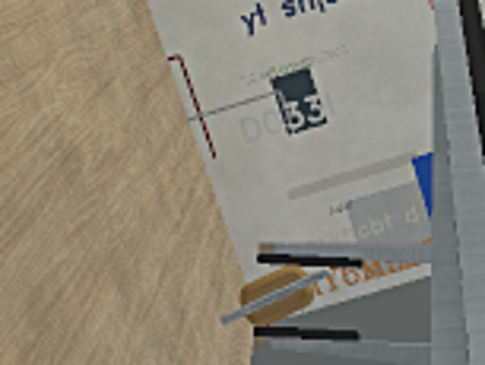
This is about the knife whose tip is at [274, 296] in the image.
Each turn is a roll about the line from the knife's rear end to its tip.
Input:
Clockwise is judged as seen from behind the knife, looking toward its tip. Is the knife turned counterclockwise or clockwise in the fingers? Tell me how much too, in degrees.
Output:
28° clockwise
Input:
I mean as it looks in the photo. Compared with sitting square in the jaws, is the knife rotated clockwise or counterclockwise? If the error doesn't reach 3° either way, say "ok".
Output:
counterclockwise
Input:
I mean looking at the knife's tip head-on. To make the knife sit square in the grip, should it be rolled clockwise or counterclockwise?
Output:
clockwise
